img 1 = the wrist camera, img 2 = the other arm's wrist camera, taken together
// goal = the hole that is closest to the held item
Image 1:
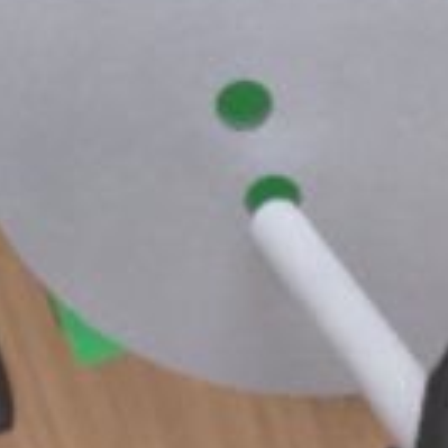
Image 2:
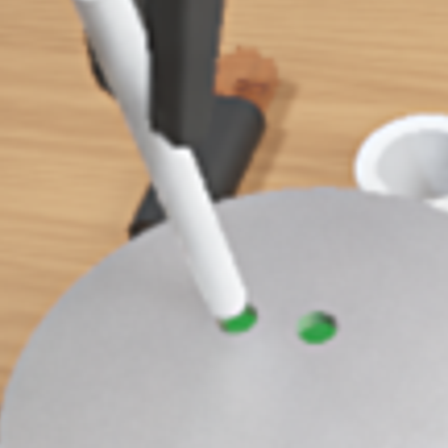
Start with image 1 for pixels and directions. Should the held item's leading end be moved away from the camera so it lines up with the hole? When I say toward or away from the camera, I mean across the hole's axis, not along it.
no
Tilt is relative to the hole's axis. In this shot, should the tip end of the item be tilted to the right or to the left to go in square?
It should be tilted to the right.
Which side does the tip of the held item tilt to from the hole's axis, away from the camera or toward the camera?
away
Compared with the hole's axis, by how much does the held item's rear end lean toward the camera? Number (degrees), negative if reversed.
3
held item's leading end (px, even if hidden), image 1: (275, 222)
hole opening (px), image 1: (273, 199)
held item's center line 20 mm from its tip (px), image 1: (330, 297)
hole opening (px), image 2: (237, 318)
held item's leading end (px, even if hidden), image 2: (226, 301)
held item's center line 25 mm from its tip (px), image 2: (189, 211)
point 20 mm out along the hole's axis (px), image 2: (214, 225)
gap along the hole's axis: 3.1 mm
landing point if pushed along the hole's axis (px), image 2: (230, 315)
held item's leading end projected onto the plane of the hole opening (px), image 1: (272, 209)
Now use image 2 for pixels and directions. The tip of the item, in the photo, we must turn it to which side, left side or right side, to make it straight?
left
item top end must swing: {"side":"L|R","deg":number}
{"side":"R","deg":4}
